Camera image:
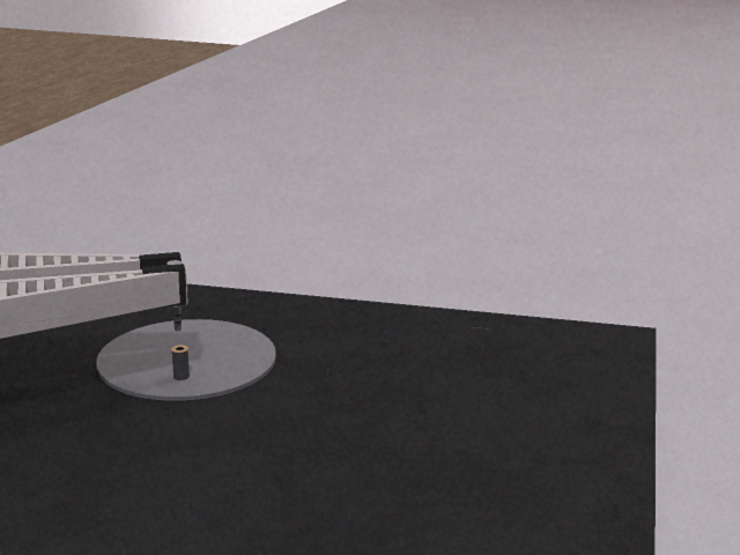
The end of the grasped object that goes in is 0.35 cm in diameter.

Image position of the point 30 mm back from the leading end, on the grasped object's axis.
(174, 271)

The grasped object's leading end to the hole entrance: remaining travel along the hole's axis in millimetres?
9.3 mm

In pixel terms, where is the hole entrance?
(179, 348)

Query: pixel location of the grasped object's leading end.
(178, 330)

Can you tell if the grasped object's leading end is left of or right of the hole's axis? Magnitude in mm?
Left, 0.3 mm

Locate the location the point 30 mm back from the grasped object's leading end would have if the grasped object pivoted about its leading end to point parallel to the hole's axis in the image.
(174, 271)

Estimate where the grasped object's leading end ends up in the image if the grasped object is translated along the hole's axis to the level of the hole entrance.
(179, 348)

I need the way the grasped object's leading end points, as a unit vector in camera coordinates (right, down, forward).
[-0.01, 0.93, 0.37]
